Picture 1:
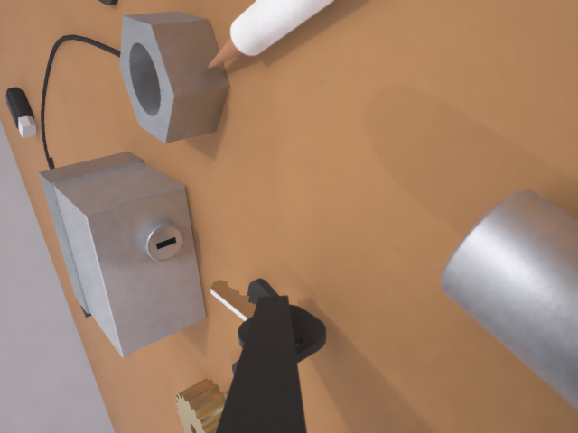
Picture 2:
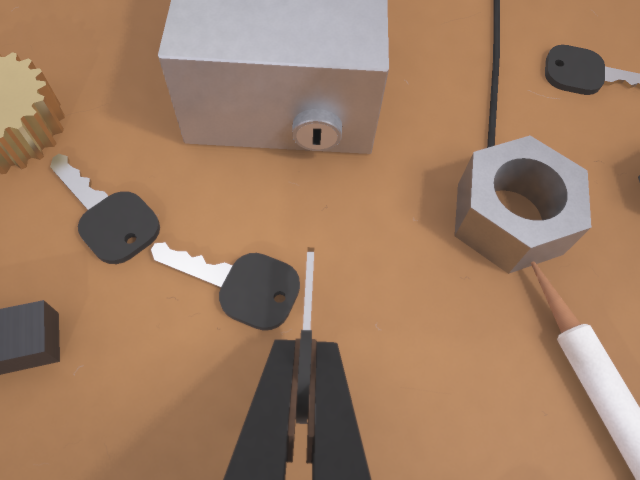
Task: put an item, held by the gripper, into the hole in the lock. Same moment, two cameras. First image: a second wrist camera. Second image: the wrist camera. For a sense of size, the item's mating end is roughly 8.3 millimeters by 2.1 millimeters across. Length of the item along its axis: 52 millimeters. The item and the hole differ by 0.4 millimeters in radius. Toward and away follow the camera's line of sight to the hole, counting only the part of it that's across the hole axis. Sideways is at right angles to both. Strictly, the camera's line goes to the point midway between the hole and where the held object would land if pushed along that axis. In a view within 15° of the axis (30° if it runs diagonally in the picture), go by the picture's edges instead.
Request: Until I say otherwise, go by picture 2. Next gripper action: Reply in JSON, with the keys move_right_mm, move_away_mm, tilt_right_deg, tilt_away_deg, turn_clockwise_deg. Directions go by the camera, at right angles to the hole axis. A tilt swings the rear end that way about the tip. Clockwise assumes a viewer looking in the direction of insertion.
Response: {"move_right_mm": 0.0, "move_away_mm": 0.4, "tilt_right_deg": 0, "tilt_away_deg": 0, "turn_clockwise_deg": 0}
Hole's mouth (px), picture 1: x=166, y=243
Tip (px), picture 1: x=216, y=283
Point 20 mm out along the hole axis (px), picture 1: x=187, y=259
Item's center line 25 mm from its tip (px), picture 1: x=255, y=313
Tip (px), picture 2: x=310, y=249
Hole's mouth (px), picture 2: x=316, y=136
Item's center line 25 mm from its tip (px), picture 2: x=306, y=326
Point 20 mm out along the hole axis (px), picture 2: x=314, y=184
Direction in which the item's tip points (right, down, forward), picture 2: [0.04, -0.89, 0.46]
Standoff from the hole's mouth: 44.0 mm
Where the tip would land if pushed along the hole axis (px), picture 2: x=316, y=136
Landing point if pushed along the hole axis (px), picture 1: x=165, y=243
